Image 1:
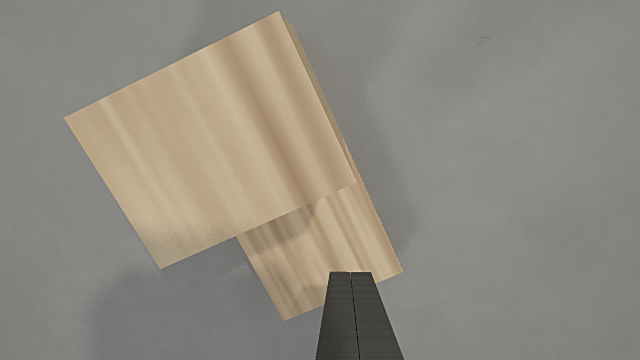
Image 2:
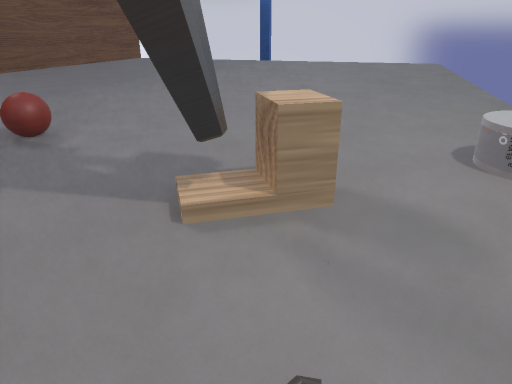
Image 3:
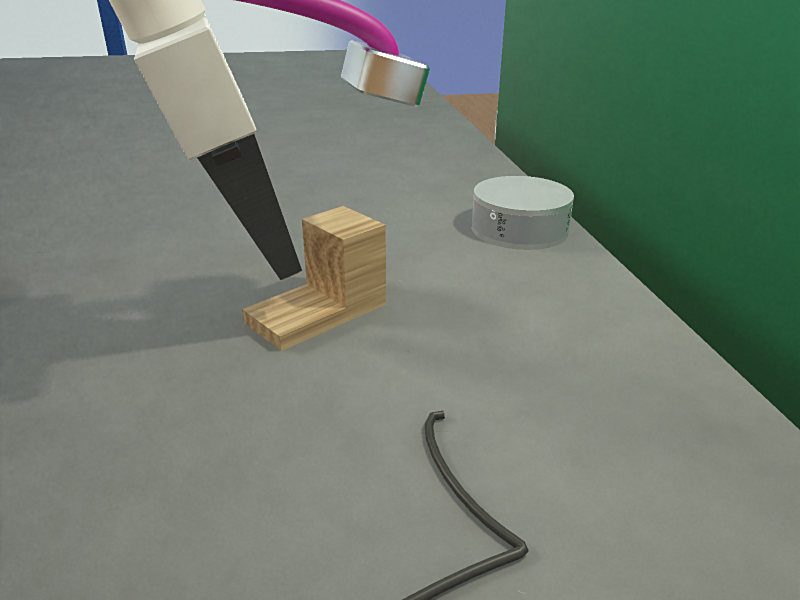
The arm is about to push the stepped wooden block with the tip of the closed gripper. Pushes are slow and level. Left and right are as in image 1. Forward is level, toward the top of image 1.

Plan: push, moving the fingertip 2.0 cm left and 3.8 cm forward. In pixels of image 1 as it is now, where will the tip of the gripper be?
(269, 146)

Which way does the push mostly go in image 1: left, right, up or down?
up

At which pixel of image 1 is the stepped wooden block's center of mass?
(257, 151)

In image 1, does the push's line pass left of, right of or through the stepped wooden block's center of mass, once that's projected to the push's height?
Right of it

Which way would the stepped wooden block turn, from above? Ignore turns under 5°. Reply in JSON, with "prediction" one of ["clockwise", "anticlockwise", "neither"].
{"prediction": "anticlockwise"}

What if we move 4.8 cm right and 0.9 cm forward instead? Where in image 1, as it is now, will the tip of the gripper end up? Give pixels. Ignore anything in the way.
(534, 255)

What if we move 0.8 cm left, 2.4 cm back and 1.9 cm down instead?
(318, 322)

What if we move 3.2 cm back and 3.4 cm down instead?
(339, 315)

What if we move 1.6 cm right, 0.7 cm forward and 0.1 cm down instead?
(411, 262)

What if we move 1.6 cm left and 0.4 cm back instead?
(286, 300)
